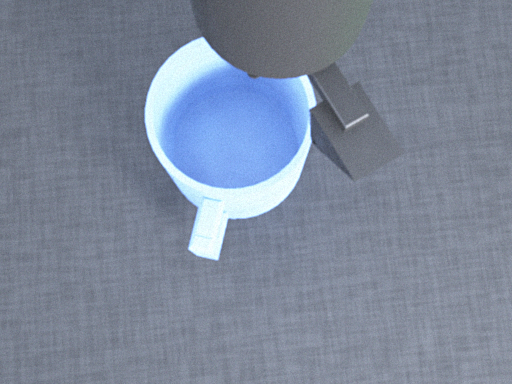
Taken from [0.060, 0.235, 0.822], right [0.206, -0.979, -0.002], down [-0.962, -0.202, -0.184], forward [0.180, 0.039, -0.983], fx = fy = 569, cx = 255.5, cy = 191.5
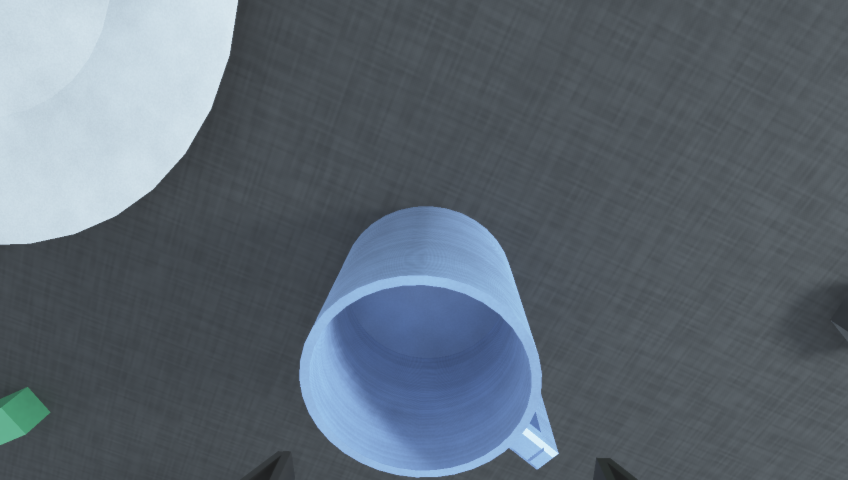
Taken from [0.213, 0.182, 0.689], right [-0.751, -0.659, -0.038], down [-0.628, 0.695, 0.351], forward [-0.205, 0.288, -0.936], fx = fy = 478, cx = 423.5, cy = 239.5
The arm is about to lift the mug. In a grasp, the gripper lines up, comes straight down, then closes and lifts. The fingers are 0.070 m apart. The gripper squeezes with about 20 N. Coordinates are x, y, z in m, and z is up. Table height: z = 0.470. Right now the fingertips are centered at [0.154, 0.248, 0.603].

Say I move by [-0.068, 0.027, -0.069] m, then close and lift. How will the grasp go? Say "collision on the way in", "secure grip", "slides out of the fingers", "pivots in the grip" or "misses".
collision on the way in

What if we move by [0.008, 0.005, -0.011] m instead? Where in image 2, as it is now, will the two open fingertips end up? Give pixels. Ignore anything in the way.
[271, 424] and [545, 429]

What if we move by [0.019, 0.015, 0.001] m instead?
[190, 459] and [489, 466]

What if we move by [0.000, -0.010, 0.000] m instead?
[319, 439] and [629, 445]
